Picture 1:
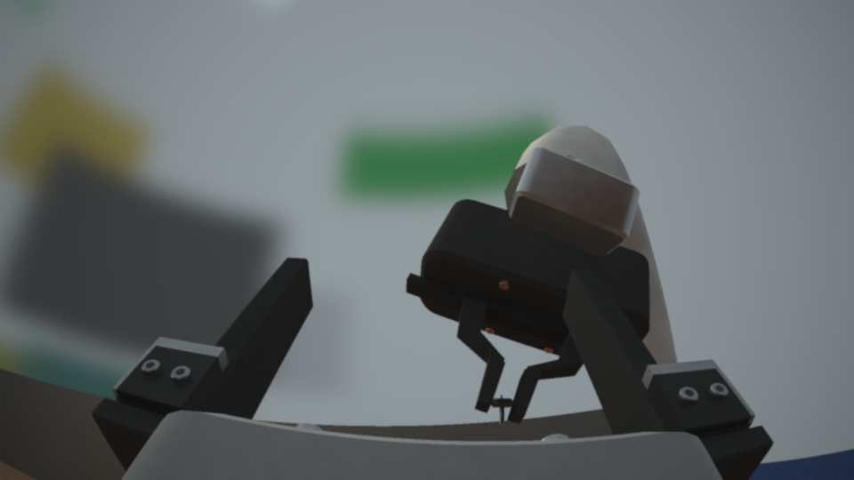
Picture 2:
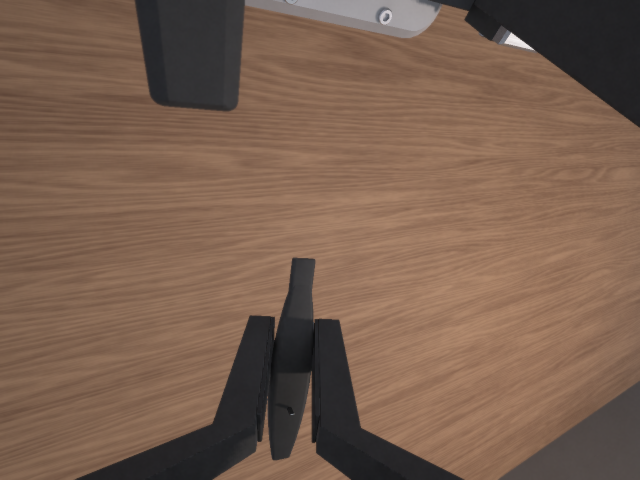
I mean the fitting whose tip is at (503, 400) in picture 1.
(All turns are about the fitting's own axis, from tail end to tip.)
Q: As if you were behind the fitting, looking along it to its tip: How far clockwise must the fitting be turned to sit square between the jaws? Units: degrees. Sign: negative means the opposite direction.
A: -19
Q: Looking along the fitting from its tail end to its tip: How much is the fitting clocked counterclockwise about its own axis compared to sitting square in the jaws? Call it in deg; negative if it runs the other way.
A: -19
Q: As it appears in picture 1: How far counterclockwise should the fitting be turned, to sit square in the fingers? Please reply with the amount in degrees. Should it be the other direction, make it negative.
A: -19
